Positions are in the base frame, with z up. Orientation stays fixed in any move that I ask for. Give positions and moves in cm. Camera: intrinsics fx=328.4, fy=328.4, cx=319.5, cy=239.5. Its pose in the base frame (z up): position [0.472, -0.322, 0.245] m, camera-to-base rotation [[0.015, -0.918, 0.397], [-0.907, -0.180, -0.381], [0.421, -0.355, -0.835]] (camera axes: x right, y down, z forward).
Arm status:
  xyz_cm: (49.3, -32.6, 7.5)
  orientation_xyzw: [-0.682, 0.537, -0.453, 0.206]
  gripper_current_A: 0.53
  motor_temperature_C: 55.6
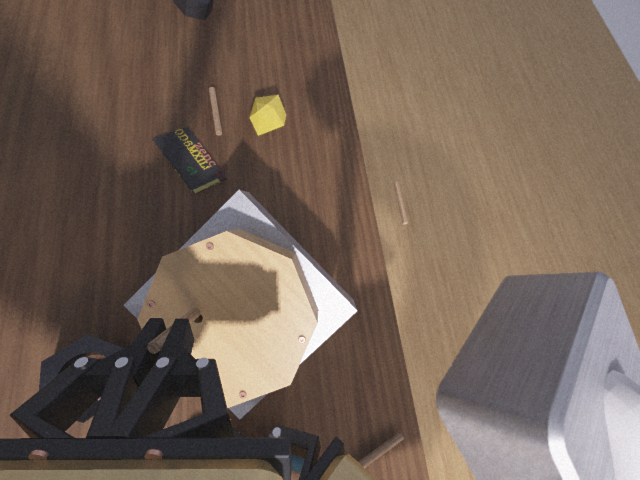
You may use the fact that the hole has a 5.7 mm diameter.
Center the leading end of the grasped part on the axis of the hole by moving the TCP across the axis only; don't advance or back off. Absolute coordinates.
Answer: (49.0, -32.7, 7.3)
